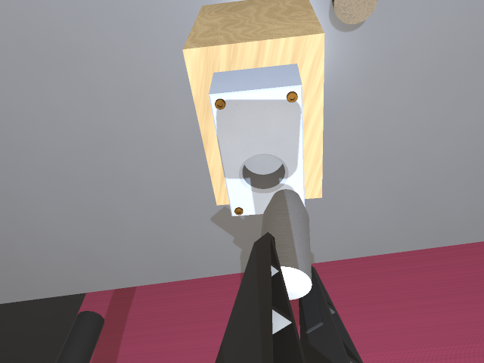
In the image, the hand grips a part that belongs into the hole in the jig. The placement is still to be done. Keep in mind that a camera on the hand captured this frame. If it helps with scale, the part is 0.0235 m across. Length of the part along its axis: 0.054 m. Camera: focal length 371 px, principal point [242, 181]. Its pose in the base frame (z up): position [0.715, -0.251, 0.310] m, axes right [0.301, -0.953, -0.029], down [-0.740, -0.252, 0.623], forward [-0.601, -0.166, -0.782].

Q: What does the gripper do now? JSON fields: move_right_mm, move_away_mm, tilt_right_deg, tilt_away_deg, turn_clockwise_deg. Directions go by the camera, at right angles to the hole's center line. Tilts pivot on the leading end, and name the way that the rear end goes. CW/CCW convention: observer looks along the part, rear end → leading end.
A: {"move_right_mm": -12.0, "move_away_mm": 5.0, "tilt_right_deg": 5, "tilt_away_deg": 0, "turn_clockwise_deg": 0}
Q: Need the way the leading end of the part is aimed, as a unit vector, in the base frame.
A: [0.03, -0.08, -1.00]
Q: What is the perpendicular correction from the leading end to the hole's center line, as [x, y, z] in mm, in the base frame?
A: [-9.4, 9.0, 0.0]
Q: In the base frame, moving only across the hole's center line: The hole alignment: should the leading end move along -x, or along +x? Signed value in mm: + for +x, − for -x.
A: -9
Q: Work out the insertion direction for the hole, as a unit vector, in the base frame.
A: [0.00, 0.00, -1.00]
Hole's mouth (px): [263, 174]
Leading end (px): [286, 200]
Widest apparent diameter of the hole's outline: 43 px
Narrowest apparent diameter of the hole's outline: 34 px
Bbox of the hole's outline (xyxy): [242, 156, 285, 190]
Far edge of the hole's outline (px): [265, 190]
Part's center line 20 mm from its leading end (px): [285, 226]
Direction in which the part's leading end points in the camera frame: [0.11, -0.63, 0.77]
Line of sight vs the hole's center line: 37.5°
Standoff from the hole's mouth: 30 mm
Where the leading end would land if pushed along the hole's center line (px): [282, 166]
